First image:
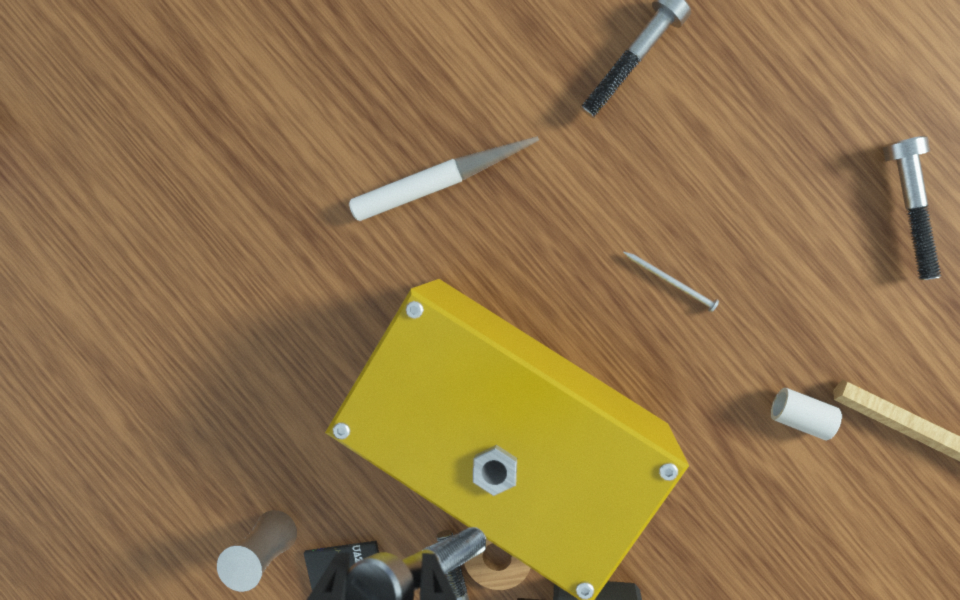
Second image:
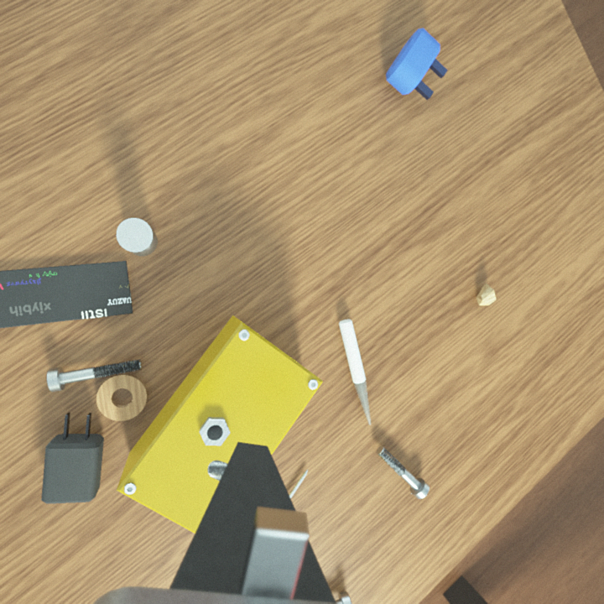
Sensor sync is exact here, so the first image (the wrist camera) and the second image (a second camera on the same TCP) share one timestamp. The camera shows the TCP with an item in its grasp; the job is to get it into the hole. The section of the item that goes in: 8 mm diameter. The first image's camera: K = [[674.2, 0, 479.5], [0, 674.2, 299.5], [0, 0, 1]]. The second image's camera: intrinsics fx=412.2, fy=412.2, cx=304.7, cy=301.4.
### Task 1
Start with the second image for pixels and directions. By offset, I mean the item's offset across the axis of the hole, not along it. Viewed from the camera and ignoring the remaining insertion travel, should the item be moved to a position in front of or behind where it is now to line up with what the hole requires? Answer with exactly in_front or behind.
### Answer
behind

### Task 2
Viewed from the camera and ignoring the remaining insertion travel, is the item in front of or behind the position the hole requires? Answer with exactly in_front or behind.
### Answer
in_front
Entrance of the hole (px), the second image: [214, 432]
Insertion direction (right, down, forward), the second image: [-0.27, -0.05, 0.96]

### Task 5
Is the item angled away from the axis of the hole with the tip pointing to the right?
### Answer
No

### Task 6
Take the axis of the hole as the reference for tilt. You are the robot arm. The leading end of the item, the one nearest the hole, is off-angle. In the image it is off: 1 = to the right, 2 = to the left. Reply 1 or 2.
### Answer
2
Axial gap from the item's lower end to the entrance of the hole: 49.3 mm
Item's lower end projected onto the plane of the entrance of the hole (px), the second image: [210, 432]
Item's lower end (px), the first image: [474, 540]
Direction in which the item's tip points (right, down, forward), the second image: [-0.47, 0.22, 0.85]
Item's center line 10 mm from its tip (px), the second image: [221, 471]
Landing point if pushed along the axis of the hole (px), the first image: [493, 479]
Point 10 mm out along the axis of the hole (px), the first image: [491, 482]
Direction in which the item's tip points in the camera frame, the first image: [0.41, 0.11, 0.91]
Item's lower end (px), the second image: [215, 468]

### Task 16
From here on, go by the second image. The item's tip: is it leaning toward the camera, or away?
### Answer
away
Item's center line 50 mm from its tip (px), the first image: [383, 588]
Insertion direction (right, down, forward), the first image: [0.13, -0.10, 0.99]
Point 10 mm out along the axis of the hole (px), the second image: [216, 438]
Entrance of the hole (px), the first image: [494, 472]

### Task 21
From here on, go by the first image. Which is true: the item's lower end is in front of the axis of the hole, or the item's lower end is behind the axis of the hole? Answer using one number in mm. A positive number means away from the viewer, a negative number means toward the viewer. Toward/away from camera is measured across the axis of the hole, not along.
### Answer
2.6

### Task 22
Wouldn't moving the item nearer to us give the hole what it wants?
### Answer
Yes

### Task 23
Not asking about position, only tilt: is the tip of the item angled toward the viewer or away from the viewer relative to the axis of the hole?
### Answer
Away

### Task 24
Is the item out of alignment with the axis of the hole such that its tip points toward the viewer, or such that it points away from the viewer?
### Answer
Away
